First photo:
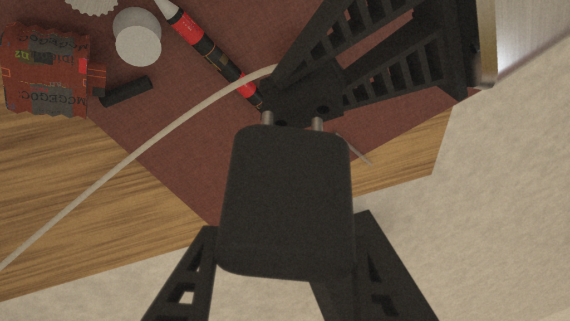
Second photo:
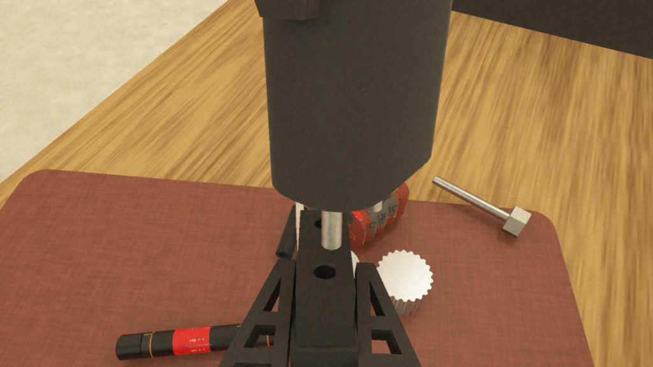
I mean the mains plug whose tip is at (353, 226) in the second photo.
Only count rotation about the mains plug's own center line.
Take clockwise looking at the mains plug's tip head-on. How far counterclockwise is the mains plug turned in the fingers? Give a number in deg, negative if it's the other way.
5
